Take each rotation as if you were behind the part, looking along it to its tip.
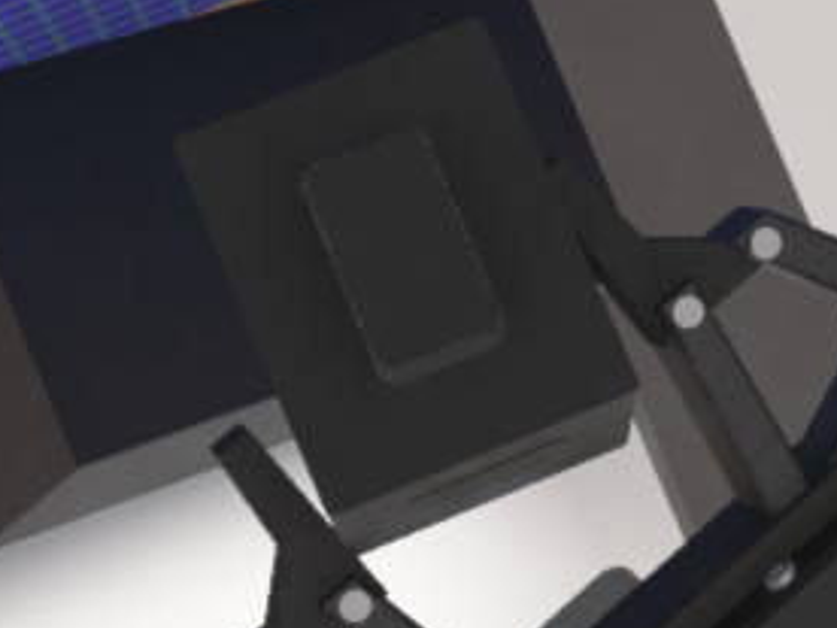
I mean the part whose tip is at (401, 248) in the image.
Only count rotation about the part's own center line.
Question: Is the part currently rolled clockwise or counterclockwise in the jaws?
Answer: Counterclockwise
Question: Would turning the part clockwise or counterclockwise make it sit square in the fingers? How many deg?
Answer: 19° clockwise
